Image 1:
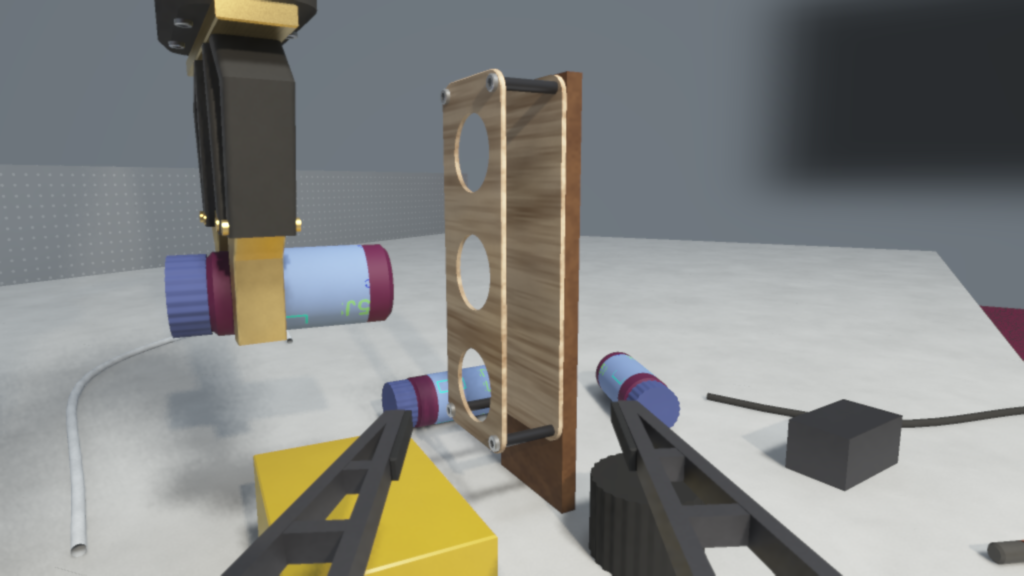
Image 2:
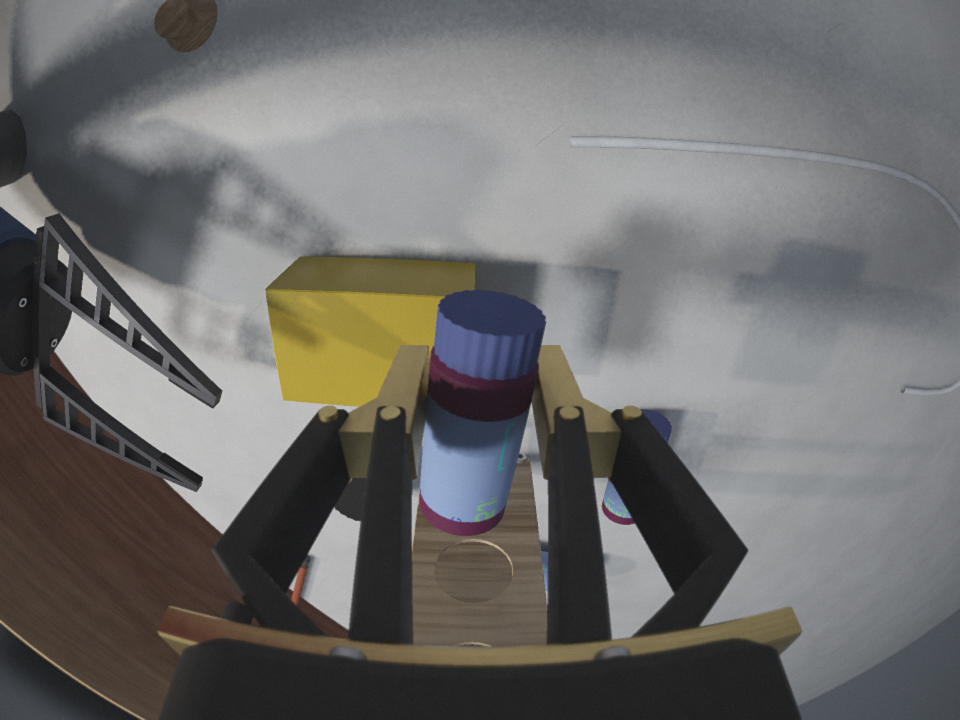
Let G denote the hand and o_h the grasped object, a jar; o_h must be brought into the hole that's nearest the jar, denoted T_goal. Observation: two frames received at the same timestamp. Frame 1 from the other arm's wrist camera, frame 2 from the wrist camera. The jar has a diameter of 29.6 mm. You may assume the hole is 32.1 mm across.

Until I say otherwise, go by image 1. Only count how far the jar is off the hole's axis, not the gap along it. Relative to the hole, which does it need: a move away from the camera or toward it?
away
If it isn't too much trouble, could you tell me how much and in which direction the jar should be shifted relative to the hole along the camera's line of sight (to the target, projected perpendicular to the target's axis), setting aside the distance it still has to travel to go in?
5 mm away from the camera
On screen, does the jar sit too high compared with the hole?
No
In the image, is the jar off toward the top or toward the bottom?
Bottom
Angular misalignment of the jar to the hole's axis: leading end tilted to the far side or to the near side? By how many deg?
Near side, 6°
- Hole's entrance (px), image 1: [472, 272]
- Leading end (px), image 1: [386, 282]
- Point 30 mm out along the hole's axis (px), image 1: [404, 277]
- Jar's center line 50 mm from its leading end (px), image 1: [245, 291]
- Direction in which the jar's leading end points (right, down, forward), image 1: [0.92, -0.07, 0.39]
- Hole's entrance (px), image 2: [473, 569]
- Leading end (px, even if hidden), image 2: [461, 506]
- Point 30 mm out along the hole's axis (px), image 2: [474, 523]
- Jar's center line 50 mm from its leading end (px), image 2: [480, 387]
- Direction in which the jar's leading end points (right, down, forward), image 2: [-0.13, 0.86, 0.50]
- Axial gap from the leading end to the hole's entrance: 39 mm
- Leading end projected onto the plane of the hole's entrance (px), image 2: [461, 568]
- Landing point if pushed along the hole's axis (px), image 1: [477, 274]
